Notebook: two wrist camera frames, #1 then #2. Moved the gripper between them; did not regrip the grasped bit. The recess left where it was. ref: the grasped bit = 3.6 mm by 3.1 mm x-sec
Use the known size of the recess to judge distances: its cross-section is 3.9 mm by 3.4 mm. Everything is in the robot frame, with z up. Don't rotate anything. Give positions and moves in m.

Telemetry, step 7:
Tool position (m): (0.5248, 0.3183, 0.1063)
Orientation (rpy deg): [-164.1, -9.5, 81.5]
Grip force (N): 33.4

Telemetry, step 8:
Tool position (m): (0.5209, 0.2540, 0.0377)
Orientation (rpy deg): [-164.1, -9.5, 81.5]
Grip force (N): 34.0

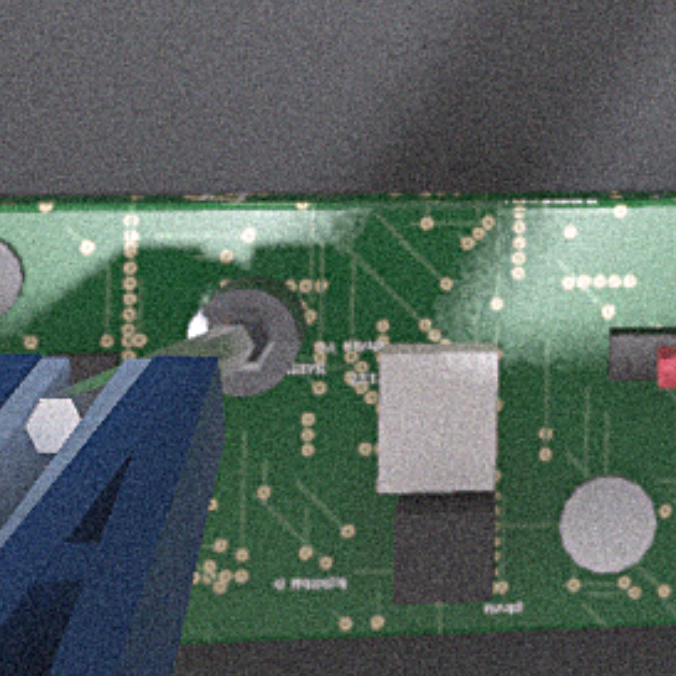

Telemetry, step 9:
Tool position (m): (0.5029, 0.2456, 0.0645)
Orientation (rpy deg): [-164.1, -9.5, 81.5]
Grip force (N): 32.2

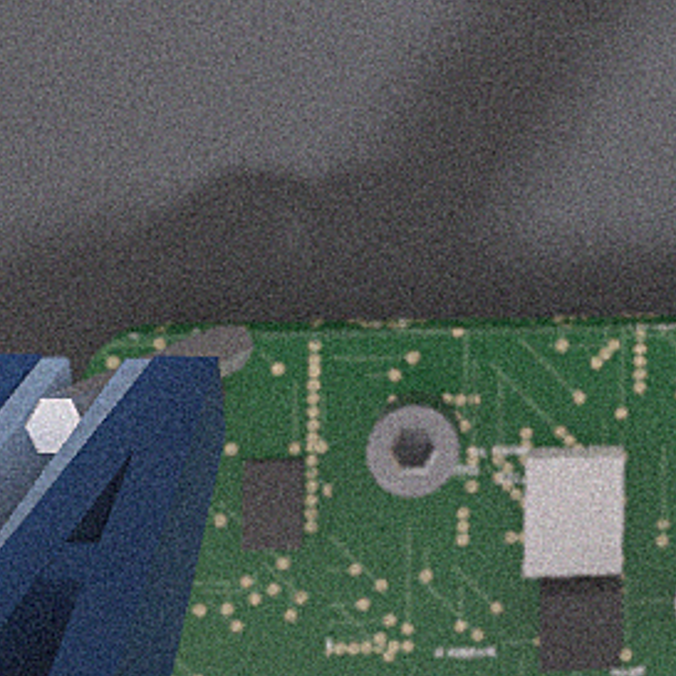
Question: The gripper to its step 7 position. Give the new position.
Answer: (0.5248, 0.3183, 0.1063)
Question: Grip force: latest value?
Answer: 32.2 N
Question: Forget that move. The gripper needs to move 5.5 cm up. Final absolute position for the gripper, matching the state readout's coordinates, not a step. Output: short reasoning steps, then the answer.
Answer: Now at (0.5029, 0.2456, 0.0645)
Move by (0.0000, 0.0000, 0.0550)
x: 0.5029 + 0.0000 = 0.5029
y: 0.2456 + 0.0000 = 0.2456
z: 0.0645 + 0.0550 = 0.1195
So: (0.5029, 0.2456, 0.1195)
